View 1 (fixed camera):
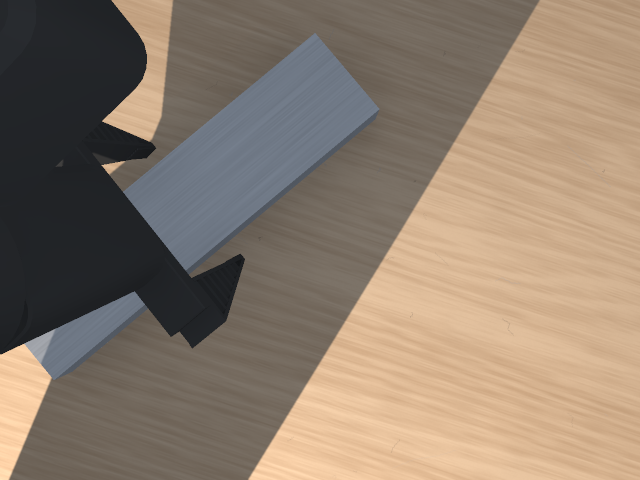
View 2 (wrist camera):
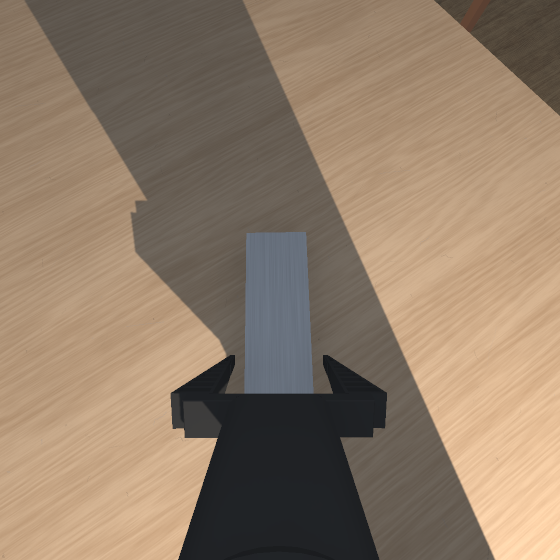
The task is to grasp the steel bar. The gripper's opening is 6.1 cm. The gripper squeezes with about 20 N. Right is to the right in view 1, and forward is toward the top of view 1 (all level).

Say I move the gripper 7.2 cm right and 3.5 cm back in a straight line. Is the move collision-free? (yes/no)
no
